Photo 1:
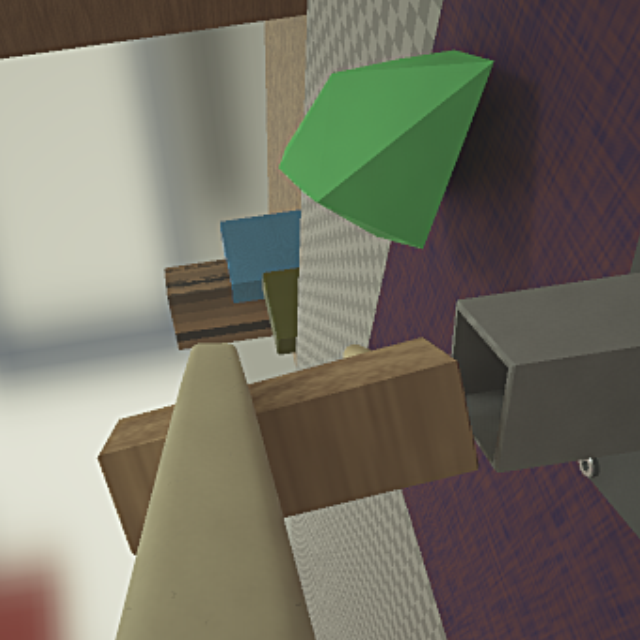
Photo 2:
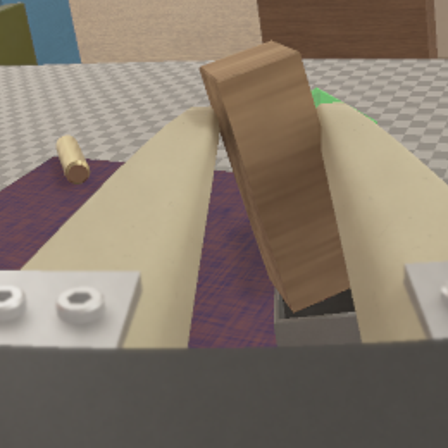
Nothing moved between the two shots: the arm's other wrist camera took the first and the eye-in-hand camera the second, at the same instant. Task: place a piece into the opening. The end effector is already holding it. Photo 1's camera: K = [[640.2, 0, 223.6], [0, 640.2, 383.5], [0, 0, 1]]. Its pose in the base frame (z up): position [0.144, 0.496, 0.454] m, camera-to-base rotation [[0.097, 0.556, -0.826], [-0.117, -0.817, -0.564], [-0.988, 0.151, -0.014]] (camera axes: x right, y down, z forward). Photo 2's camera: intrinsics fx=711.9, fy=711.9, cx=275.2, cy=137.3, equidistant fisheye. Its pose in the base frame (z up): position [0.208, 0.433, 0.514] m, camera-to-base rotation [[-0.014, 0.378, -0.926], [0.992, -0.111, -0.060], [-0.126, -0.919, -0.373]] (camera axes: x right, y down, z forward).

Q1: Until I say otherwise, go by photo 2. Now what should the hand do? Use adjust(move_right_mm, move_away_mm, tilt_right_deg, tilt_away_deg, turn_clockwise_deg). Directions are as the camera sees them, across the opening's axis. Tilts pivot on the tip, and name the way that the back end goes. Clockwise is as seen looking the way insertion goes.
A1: adjust(0.0, 3.1, 9, -2, 20)
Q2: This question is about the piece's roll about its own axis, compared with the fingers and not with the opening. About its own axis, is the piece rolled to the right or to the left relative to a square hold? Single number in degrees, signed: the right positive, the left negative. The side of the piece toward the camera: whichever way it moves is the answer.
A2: 17.4
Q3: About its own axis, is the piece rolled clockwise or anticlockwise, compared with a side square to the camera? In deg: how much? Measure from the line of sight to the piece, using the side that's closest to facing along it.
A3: Anticlockwise, 12.3°
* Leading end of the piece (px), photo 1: (450, 398)
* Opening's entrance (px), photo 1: (474, 384)
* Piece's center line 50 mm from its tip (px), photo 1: (172, 471)
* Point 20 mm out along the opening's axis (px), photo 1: (362, 401)
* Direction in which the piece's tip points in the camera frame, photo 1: [0.96, -0.26, -0.09]
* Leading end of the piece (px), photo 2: (315, 281)
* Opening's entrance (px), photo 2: (316, 293)
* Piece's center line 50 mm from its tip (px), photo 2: (258, 97)
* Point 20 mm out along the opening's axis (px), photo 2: (308, 226)
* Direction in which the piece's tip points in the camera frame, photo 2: [0.28, 0.90, 0.34]
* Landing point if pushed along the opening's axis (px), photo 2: (317, 299)
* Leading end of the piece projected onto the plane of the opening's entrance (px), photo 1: (482, 393)
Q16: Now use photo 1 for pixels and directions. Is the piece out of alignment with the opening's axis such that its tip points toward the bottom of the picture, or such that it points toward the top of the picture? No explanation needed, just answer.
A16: Up
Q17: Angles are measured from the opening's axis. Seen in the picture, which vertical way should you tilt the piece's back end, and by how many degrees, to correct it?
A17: Up, 6.1°
